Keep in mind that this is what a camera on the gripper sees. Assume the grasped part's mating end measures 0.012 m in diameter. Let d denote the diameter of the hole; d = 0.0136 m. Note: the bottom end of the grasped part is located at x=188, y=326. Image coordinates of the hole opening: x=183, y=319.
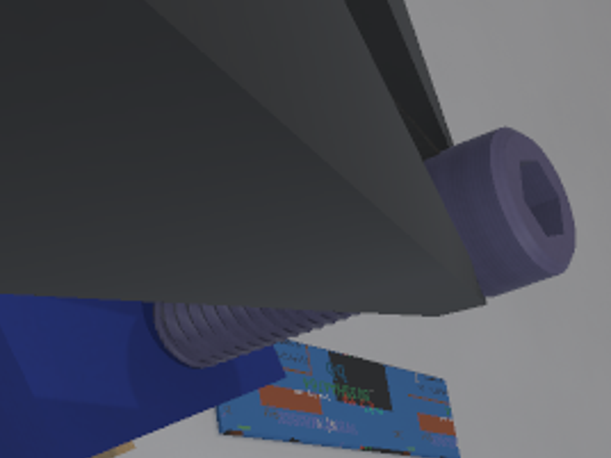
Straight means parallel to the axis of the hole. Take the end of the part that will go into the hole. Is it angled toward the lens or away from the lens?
Away from the lens
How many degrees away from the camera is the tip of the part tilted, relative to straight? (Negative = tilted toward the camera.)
3°
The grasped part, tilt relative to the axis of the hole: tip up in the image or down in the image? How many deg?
Down, 1 degree
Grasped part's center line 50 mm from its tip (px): x=520, y=206
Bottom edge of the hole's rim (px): x=206, y=367
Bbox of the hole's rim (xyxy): [142, 270, 222, 368]
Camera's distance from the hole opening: 16.2 cm
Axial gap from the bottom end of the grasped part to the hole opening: 0.4 mm
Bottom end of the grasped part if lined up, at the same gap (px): x=186, y=319
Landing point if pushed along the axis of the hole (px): x=185, y=327
